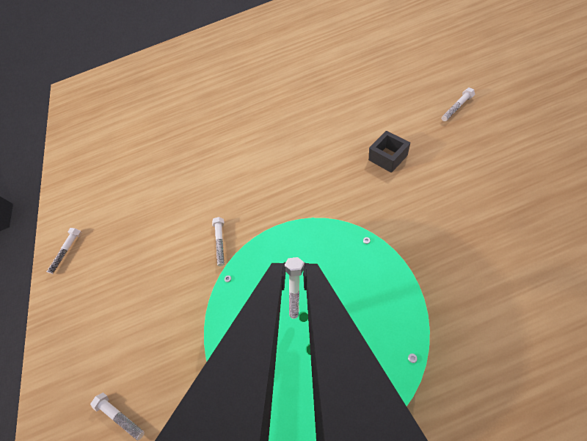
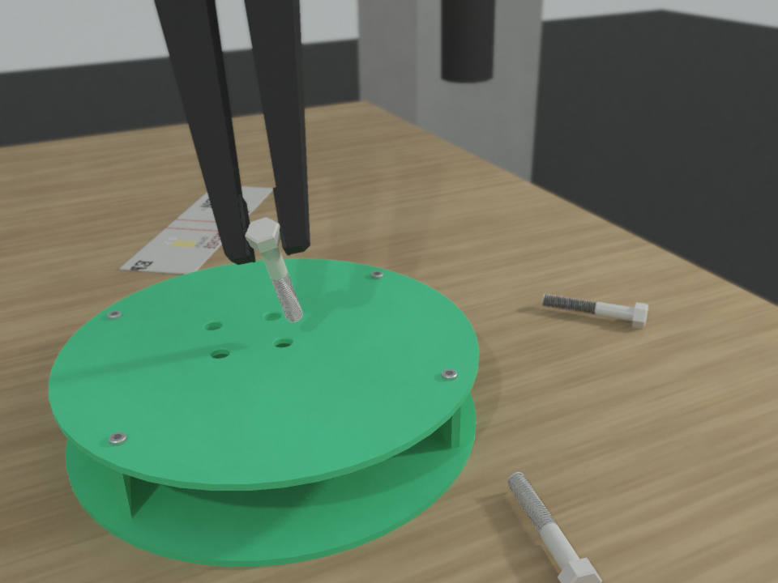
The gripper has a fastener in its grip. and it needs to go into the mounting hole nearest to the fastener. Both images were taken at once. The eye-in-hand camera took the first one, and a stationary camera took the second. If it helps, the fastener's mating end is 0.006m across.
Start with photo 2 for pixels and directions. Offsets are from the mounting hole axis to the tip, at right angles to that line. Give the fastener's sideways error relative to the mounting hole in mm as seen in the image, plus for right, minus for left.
+4.7 mm
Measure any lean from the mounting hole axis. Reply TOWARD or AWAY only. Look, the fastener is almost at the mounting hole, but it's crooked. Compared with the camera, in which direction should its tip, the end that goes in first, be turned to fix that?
TOWARD
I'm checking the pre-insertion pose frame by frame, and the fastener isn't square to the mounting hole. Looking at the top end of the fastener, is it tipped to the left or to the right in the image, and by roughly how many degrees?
To the left, about 10°
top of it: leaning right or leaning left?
left
